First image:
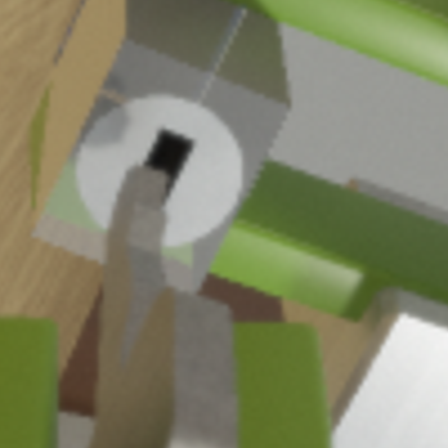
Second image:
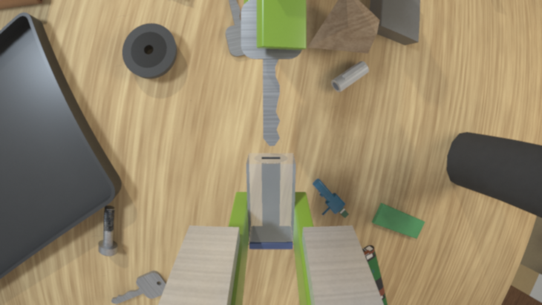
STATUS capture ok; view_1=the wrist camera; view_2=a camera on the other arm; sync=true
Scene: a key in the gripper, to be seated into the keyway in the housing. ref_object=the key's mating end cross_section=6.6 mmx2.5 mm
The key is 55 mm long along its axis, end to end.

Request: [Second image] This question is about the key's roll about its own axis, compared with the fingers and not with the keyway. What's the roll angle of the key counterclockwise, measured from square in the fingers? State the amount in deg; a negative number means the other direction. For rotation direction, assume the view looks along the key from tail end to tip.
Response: -20
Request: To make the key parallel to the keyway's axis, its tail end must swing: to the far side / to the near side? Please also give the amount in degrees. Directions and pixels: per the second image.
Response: 0°
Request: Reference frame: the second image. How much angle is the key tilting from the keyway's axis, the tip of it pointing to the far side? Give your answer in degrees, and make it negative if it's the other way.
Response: 0
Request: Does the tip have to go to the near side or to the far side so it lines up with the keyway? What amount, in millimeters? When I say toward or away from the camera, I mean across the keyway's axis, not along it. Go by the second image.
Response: Near side, 2 mm
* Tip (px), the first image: (138, 186)
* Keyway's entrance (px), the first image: (159, 172)
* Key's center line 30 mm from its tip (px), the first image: (132, 396)
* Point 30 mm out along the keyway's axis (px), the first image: (158, 373)
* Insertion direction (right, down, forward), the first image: [0.00, -0.35, 0.94]
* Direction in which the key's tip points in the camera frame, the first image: [0.00, -0.35, 0.94]
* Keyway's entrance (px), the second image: (270, 158)
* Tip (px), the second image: (271, 145)
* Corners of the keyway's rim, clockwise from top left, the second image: (261, 157), (280, 157), (280, 159), (261, 159)
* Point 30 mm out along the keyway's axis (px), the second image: (270, 78)
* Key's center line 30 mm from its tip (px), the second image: (271, 65)
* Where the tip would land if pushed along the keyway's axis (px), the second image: (271, 156)
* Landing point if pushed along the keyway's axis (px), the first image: (138, 159)
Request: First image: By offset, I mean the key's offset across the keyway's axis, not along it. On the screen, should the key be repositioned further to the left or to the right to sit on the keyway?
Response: It should be repositioned further to the right.
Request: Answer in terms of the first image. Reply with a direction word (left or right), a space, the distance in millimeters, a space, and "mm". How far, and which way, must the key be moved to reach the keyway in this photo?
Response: right 2 mm
